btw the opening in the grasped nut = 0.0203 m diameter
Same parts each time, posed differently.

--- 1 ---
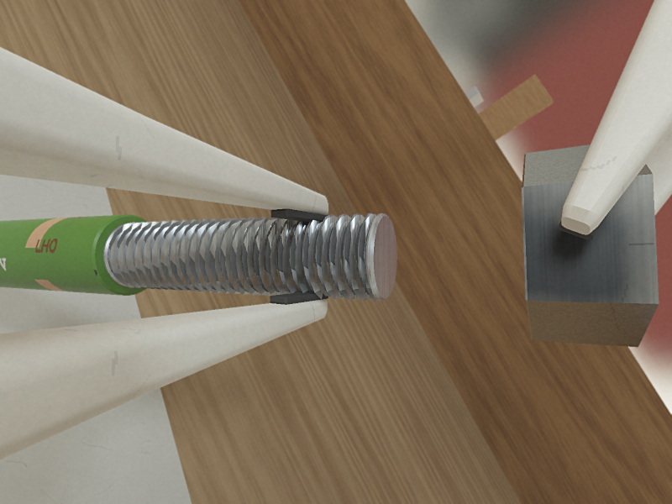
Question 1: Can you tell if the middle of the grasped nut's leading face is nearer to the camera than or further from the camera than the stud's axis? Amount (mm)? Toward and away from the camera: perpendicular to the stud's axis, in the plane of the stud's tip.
Further, 3 mm
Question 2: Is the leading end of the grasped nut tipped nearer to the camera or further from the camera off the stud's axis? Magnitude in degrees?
Further, 4°
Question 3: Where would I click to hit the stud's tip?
(386, 257)
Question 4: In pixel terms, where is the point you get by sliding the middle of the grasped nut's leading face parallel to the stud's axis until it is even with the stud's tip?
(390, 246)

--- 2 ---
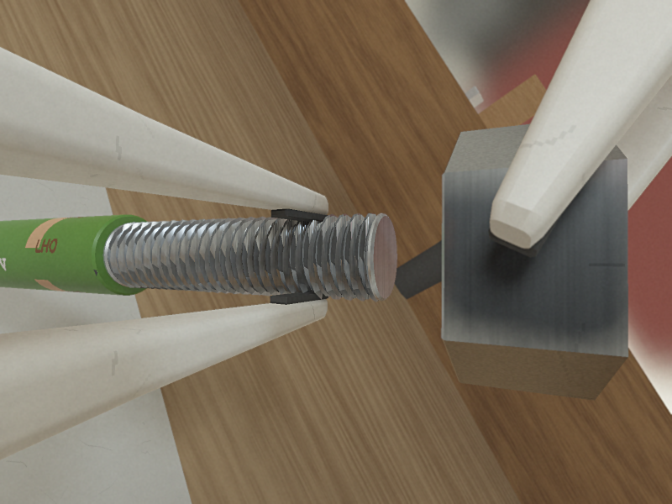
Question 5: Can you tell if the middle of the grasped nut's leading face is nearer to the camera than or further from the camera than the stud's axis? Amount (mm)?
Nearer, 23 mm
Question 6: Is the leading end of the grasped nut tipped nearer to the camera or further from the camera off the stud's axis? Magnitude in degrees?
0°
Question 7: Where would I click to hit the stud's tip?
(386, 257)
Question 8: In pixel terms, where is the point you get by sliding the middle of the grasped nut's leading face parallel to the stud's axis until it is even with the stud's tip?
(346, 255)

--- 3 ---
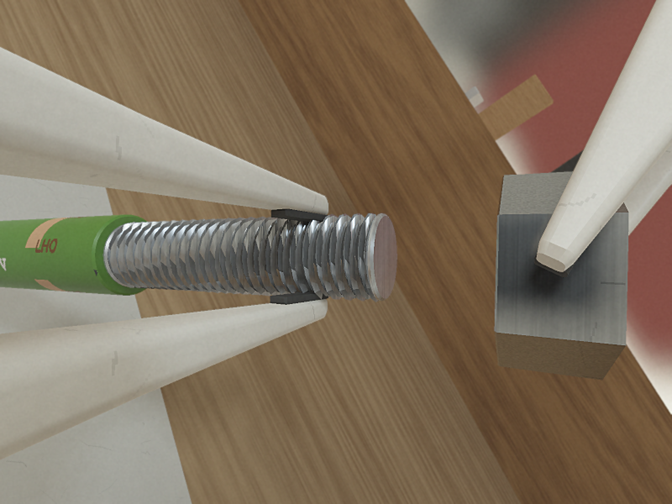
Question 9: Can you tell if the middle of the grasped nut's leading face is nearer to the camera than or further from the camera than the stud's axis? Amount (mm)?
Nearer, 1 mm
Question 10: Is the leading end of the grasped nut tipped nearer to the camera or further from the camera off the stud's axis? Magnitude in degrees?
Further, 1°
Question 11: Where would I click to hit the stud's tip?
(386, 257)
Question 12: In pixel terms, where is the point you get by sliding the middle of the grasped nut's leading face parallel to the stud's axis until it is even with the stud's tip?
(385, 268)

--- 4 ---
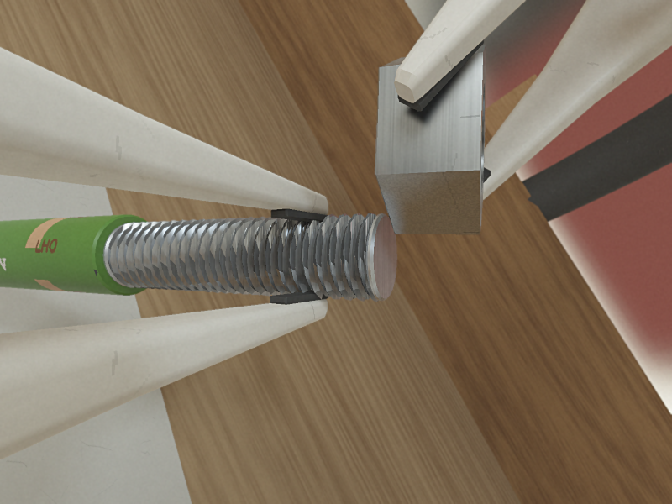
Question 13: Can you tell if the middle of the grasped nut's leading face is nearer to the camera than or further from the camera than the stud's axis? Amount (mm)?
0 mm
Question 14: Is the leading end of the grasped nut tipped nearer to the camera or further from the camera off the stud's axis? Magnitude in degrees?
Nearer, 2°
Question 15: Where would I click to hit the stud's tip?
(386, 257)
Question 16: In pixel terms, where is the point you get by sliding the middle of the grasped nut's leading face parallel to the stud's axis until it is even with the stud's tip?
(382, 147)

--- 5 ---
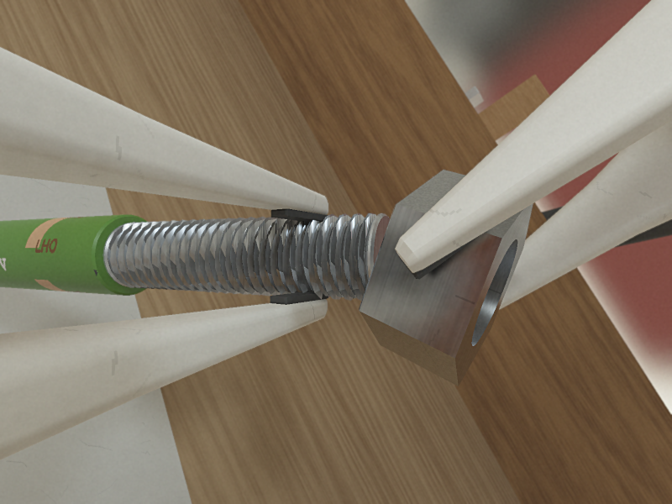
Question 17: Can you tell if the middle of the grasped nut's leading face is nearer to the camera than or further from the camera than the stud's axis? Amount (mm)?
Nearer, 6 mm
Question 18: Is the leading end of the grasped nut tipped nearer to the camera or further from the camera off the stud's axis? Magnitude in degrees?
Further, 7°
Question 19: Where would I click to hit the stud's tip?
(386, 257)
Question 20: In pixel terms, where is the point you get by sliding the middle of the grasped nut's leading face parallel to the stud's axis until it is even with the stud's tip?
(377, 259)

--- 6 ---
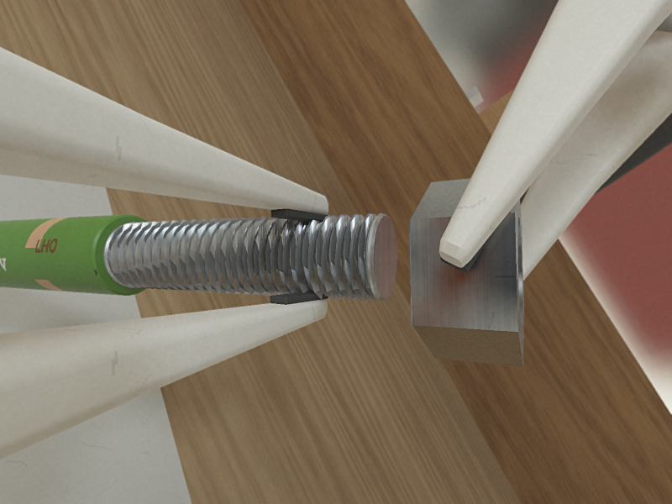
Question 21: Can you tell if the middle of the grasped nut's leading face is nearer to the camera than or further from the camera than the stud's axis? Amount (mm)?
Further, 1 mm
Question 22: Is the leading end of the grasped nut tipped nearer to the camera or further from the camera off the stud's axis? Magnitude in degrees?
Further, 3°
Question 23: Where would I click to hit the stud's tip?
(386, 257)
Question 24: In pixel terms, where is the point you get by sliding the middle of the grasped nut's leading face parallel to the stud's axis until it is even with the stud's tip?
(387, 268)

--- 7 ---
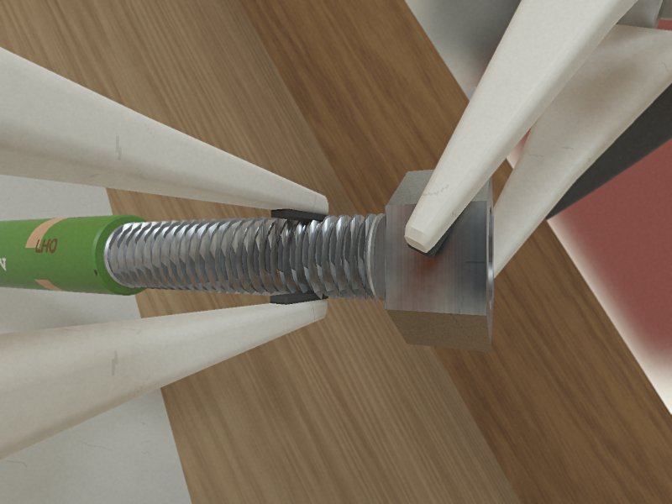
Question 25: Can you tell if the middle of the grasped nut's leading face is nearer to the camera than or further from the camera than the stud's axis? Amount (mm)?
0 mm
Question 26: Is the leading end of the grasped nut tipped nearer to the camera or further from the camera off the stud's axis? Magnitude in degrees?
0°
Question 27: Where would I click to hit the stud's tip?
(386, 257)
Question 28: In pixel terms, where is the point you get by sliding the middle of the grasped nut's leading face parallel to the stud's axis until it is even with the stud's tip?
(386, 257)

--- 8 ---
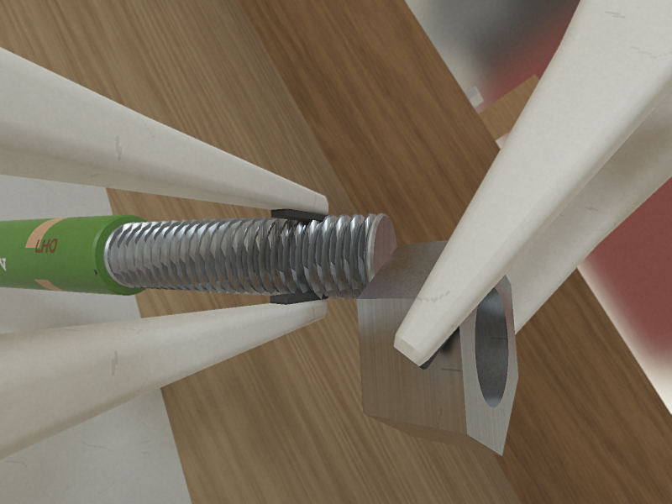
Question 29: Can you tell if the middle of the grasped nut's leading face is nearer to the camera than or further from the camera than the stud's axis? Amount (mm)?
Nearer, 6 mm
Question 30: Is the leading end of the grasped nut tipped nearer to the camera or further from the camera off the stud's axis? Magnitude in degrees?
Further, 13°
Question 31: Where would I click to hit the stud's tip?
(386, 257)
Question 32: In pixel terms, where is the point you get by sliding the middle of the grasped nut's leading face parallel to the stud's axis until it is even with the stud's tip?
(375, 336)
